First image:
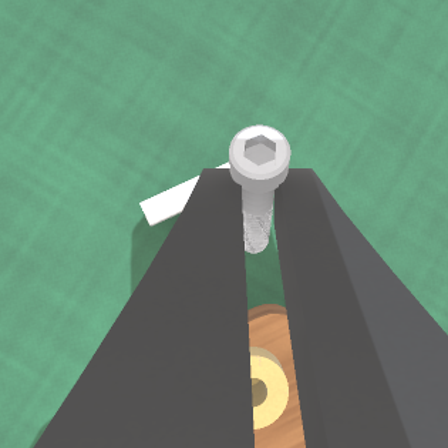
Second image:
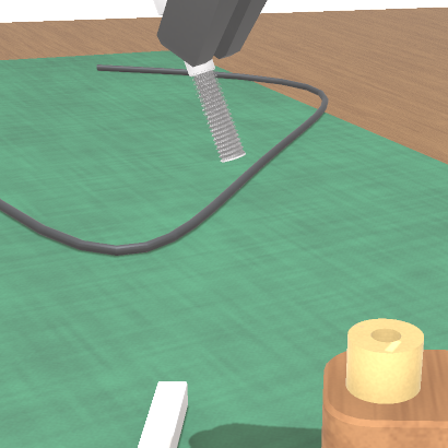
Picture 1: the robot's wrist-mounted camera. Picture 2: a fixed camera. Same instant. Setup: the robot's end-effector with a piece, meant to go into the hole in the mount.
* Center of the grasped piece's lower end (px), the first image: (253, 239)
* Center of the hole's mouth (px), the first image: (253, 392)
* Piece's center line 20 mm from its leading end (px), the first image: (256, 199)
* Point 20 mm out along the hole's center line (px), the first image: (257, 414)
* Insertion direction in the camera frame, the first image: [-0.10, 0.11, 0.99]
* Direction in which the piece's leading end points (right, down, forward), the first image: [-0.07, 0.46, 0.88]
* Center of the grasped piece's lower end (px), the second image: (233, 158)
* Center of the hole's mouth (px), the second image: (386, 335)
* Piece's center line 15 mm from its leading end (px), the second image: (209, 92)
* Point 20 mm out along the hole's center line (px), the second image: (390, 254)
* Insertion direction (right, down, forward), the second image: [-0.08, 0.90, 0.42]
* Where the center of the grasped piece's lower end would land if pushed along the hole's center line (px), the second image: (236, 304)
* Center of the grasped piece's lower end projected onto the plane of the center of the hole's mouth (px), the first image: (248, 237)

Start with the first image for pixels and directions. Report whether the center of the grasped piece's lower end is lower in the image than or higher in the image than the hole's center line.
Higher

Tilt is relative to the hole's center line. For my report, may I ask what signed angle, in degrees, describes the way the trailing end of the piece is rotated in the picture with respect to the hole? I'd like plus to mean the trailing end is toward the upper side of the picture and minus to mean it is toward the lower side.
+21°

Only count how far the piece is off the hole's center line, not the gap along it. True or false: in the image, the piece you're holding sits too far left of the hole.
True

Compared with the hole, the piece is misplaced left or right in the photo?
Left

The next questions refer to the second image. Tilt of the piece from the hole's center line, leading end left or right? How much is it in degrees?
Right, 20 degrees
